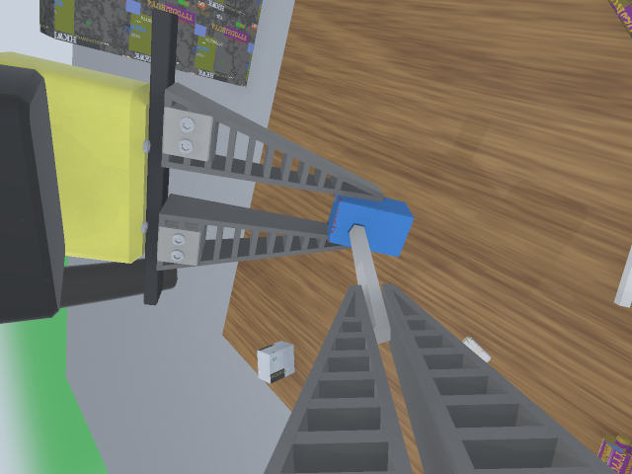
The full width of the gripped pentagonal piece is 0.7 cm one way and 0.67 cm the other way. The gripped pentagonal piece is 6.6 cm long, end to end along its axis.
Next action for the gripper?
It's lined up and straight, so slide it straight in.
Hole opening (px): (357, 231)
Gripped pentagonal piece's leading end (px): (357, 231)
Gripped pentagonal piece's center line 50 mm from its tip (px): (372, 300)
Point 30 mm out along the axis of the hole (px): (365, 267)
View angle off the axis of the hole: 26.7°
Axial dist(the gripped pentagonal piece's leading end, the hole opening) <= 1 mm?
Yes
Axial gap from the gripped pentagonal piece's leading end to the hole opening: 0.2 mm
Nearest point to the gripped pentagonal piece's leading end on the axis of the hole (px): (357, 231)
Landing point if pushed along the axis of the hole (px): (357, 231)
